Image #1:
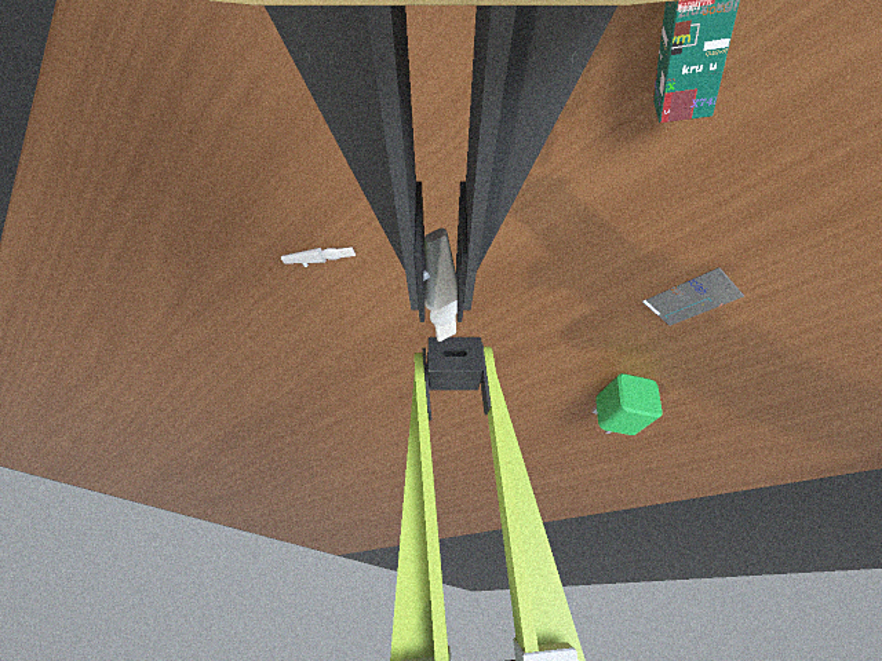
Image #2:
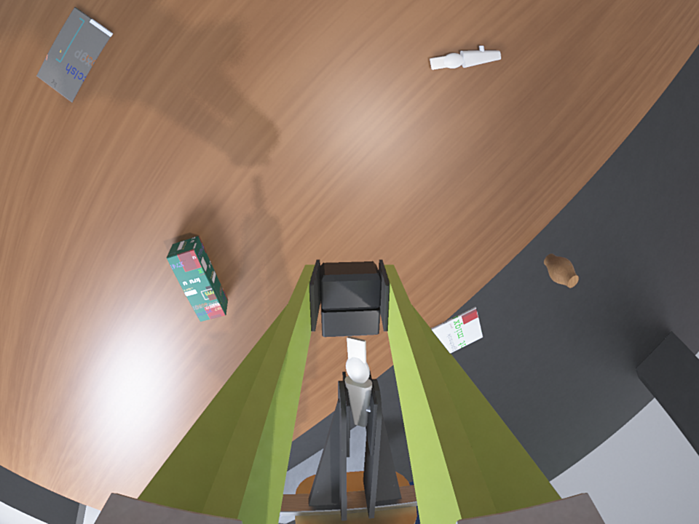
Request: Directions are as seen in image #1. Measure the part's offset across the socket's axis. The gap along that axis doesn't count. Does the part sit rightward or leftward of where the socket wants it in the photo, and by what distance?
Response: Leftward, 3 mm

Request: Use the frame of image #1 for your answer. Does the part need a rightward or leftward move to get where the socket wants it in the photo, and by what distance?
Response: Rightward, 3 mm

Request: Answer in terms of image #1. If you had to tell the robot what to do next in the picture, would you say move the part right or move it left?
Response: I'd say move it right.

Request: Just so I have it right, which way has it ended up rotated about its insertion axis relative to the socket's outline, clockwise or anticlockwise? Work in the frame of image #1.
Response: Anticlockwise

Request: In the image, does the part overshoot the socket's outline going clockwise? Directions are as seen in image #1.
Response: No.

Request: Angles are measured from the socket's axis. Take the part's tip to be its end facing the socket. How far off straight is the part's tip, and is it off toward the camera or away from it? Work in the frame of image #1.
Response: 5°, toward the camera

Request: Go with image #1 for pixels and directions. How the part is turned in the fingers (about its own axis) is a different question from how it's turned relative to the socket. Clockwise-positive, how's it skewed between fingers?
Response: -29°

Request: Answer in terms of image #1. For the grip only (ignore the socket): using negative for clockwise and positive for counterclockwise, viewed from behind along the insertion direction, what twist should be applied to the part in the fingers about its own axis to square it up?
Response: -29°

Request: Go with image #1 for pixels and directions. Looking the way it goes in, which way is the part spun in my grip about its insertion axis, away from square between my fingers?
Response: Counterclockwise

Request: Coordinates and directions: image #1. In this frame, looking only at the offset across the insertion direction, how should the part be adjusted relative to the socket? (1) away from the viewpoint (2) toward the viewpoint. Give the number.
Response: 2

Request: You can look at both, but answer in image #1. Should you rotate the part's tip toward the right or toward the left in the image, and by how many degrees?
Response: Toward the left, 4°

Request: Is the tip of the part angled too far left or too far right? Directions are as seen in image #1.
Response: Too far right

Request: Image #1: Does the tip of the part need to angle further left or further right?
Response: Further left
